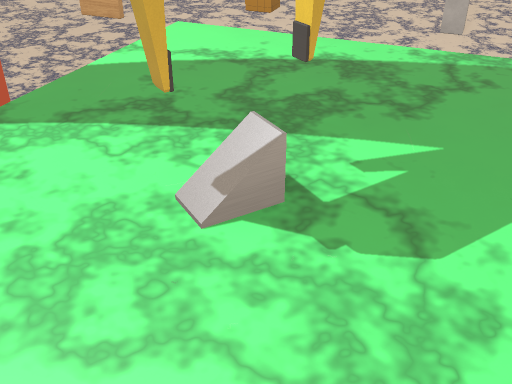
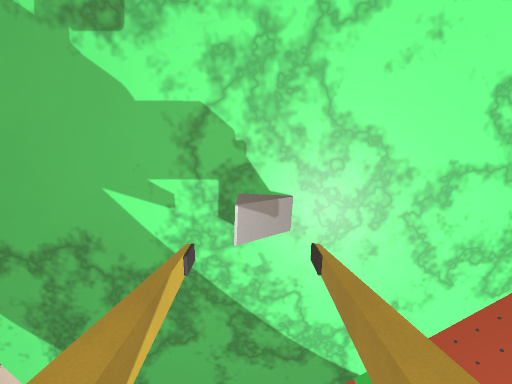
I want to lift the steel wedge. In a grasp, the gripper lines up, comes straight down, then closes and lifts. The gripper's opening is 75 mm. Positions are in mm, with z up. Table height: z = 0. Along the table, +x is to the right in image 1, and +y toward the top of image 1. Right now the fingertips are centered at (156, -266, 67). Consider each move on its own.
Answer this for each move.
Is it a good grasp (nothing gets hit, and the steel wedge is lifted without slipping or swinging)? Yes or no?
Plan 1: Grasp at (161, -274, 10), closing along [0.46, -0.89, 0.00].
Yes
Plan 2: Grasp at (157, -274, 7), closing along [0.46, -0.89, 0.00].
Yes
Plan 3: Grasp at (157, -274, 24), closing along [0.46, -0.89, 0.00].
Yes
